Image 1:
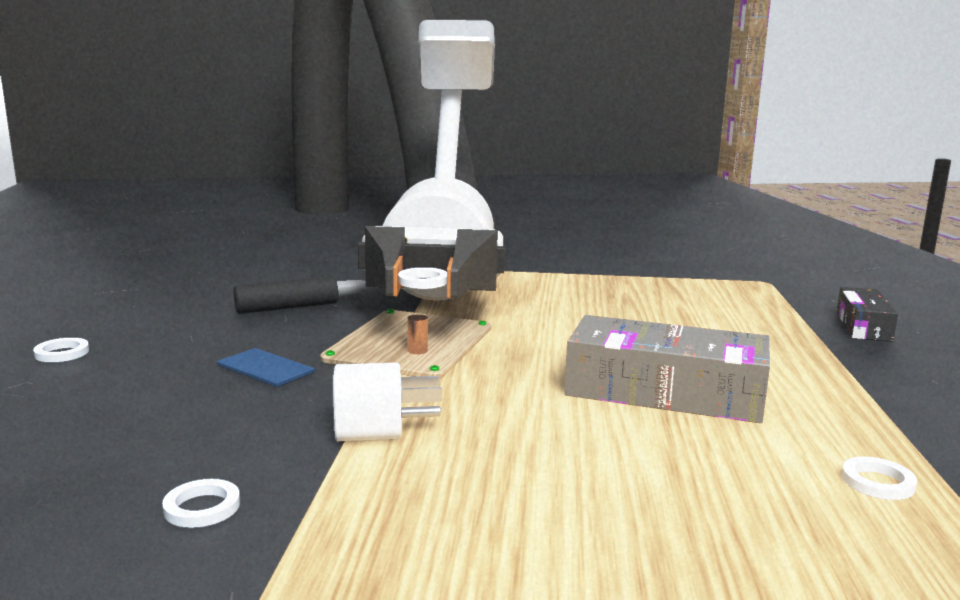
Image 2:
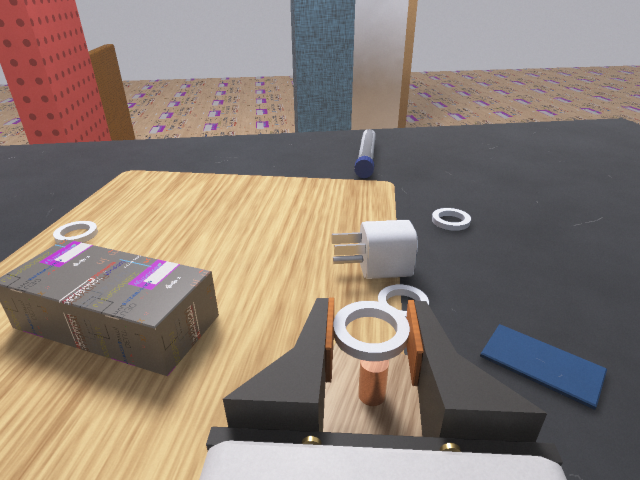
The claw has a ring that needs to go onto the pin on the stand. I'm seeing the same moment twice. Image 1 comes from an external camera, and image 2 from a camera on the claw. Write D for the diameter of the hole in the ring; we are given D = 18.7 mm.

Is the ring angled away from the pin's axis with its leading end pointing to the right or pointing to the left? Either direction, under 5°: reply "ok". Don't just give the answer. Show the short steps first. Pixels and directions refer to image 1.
Leading end at (423, 281)
10 mm back along its center line: (423, 264)
If it were straight, that would be at (423, 264)
The difference has a component of 0.0 px to the right
At about 1.84 px/mm, that's 0.0 / 1.84 = 0.0 mm
Its top leans asin(0.0 / 10) = 0° that way
=> ok

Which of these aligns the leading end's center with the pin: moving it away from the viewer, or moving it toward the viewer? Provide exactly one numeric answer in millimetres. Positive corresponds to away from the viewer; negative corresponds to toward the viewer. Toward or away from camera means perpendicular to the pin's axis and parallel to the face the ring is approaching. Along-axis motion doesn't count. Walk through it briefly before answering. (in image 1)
Image 1: leading end at (423, 281), pin at (417, 317)
Image 2: leading end at (370, 334), pin at (374, 361)
Let g be the gap along the axis, d the offset away from image 1's camera, and s the offset to the right in image 1
s ≈ 3.3 mm
In image 1 it looks 19.4 mm out along the axis: 0.95 g + 0.32 d = 19.4
In image 2 it looks 9.3 mm out along the axis: 0.69 g - 0.71 d - 0.15 s = 9.3
Solving: g = 18.9 mm, d = 4.6 mm
=> -4.6

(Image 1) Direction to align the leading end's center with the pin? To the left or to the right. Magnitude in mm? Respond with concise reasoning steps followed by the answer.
Leading end at (423, 281), pin at (417, 317)
Gap along the axis ≈ 18.9 mm
Pushed straight on, it lands at (423, 314)
Its miss has a component of 6.0 px to the right
Scale that way ≈ 1.82 px/mm
Offset = 6.0 / 1.82 = 3.3 mm
=> left, 3.3 mm
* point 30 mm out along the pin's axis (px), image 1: (417, 264)
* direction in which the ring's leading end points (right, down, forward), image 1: [-0.02, 0.95, 0.30]
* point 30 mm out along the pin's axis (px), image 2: (379, 301)
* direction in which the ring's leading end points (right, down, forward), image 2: [0.01, 0.86, 0.51]
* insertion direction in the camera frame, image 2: [0.01, 0.86, 0.51]
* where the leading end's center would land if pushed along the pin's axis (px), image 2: (367, 370)

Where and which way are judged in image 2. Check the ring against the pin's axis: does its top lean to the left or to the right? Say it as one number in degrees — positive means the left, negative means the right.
0

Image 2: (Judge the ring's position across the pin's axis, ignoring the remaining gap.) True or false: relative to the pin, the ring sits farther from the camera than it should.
False

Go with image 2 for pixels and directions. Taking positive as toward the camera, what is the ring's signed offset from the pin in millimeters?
+5.2 mm
